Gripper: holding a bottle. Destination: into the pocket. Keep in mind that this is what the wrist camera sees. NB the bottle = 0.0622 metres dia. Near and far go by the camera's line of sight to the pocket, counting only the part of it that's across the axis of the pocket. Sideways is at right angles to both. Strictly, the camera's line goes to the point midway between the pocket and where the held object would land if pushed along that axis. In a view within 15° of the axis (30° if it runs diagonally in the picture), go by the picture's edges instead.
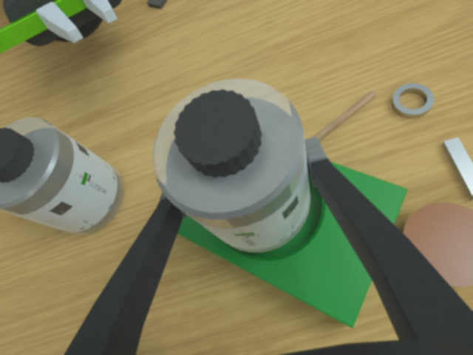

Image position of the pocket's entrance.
(266, 202)
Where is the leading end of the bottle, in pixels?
(257, 200)
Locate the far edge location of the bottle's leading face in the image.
(237, 163)
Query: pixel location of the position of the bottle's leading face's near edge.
(279, 243)
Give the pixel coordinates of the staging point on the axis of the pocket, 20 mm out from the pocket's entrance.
(261, 192)
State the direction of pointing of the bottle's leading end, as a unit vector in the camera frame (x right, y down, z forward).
[0.24, 0.37, 0.90]
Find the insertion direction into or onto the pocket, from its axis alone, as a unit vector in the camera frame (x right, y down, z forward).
[0.24, 0.37, 0.90]
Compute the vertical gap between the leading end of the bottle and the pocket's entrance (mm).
6.8 mm
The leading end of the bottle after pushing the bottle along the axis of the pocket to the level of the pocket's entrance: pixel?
(259, 204)
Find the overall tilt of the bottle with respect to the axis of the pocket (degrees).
0.0 deg
